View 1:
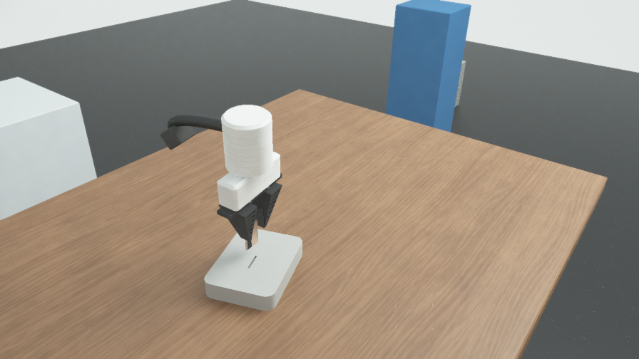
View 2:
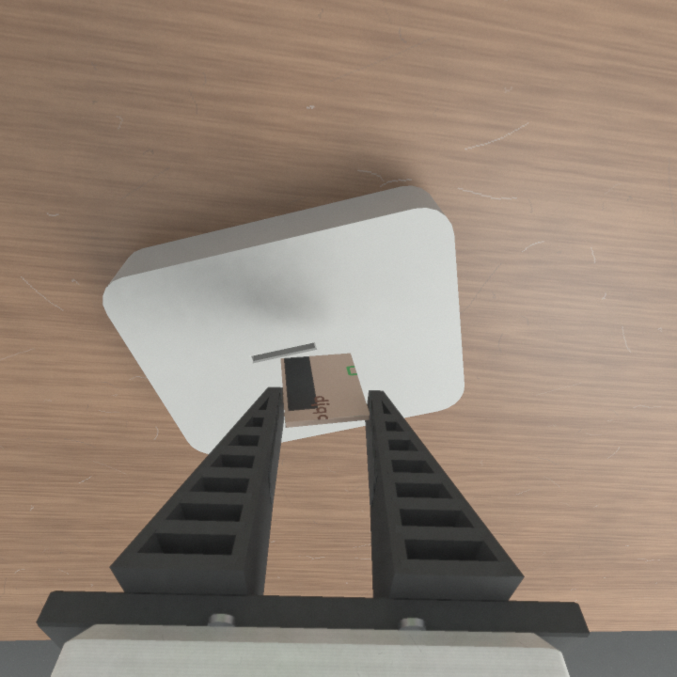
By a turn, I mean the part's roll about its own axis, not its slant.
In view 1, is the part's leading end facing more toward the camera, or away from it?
away
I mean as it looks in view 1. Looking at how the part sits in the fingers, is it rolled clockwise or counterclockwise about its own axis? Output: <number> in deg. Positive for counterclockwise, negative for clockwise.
+1.8
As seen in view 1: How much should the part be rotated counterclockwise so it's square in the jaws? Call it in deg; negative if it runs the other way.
-1.8
